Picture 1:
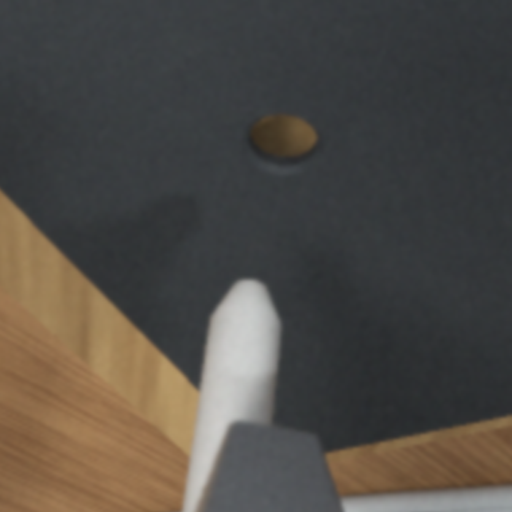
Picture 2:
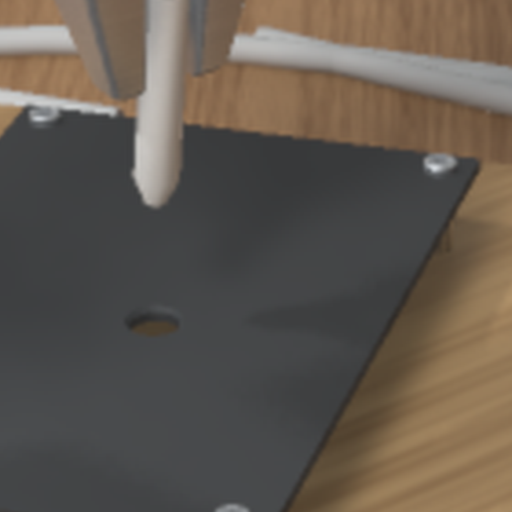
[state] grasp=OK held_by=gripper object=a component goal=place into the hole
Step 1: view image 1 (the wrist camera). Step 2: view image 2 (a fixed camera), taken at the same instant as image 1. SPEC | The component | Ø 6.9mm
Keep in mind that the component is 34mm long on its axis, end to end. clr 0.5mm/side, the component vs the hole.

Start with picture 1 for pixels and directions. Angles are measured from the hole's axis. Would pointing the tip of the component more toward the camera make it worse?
Yes
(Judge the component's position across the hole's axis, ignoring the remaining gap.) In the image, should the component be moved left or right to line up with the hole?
Right
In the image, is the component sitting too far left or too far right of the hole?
Left
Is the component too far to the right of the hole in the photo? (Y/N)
N
